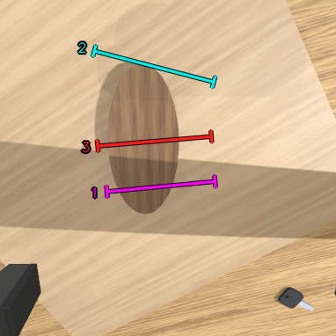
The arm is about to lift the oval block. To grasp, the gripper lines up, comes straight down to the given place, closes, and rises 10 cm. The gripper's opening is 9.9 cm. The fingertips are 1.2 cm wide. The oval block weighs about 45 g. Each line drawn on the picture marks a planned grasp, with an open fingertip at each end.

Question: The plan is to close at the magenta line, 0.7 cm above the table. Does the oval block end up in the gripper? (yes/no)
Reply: yes
